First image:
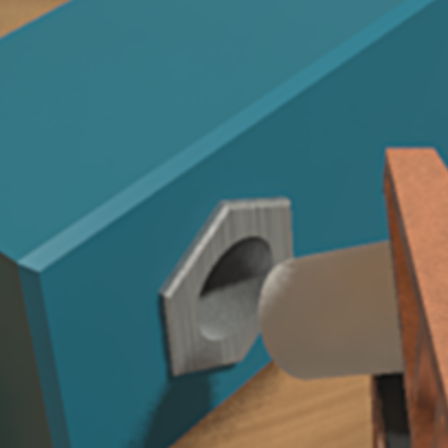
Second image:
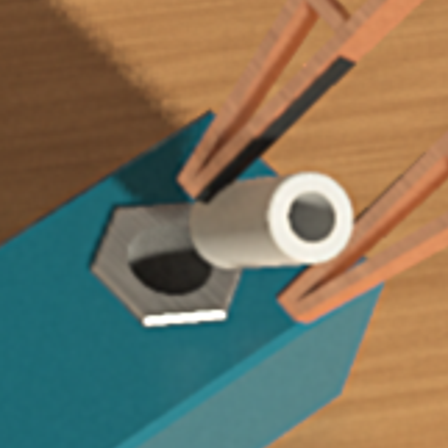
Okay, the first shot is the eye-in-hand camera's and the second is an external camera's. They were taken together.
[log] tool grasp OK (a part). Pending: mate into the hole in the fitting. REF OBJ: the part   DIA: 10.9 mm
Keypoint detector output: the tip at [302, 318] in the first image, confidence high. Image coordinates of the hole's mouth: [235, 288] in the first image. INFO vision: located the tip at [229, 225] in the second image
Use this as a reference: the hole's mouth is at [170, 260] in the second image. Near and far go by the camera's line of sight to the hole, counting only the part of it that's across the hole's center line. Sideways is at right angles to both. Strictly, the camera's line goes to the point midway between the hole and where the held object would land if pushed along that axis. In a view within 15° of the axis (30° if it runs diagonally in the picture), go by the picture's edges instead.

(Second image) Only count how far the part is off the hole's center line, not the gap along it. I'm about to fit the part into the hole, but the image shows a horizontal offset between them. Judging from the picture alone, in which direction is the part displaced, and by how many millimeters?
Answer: Right, 6.0 mm.

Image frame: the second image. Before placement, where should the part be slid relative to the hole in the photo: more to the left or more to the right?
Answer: It should be slid more to the left.

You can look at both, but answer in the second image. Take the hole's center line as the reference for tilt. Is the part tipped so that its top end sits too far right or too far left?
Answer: right

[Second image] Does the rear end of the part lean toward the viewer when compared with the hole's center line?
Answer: Yes

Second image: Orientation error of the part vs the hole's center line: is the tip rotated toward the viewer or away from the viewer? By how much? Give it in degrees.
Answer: Away, 26°

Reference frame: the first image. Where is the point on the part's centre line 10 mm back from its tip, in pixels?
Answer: [384, 307]

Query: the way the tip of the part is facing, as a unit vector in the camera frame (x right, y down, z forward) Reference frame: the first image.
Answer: [-0.66, 0.26, 0.71]

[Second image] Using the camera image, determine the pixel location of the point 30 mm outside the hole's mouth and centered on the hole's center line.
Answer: [208, 125]

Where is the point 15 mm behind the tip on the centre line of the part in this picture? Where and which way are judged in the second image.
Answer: [279, 220]

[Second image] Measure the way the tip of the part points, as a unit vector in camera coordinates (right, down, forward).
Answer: [-0.24, 0.10, 0.97]

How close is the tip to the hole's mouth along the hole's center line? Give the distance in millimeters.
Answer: 11.6 mm

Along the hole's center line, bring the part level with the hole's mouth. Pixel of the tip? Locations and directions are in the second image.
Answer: [214, 275]

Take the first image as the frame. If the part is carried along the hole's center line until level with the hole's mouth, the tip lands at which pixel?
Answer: [211, 264]

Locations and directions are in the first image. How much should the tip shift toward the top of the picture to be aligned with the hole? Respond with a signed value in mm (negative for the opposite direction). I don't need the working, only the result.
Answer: -0.7
